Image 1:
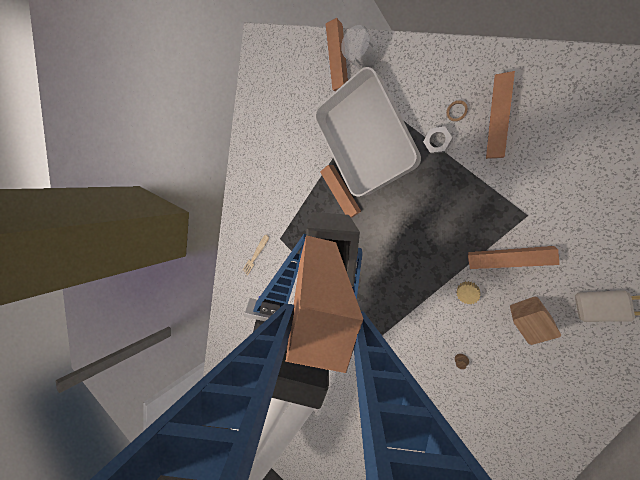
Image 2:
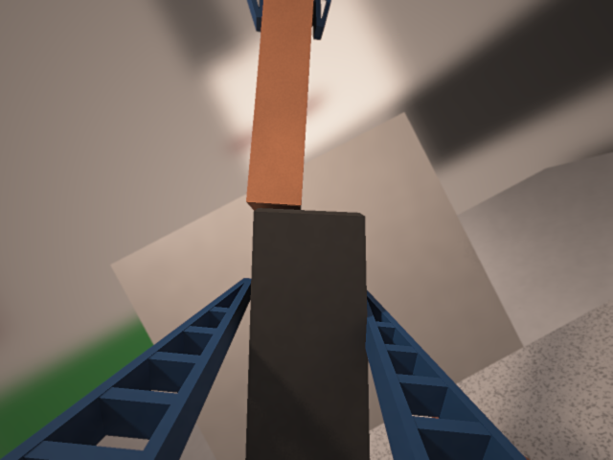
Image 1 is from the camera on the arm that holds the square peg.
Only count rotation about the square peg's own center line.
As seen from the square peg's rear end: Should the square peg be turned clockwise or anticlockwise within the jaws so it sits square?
anticlockwise

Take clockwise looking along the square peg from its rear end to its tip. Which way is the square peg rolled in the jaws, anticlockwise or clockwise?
clockwise

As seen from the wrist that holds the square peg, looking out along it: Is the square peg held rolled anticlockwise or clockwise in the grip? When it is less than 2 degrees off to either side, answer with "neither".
clockwise
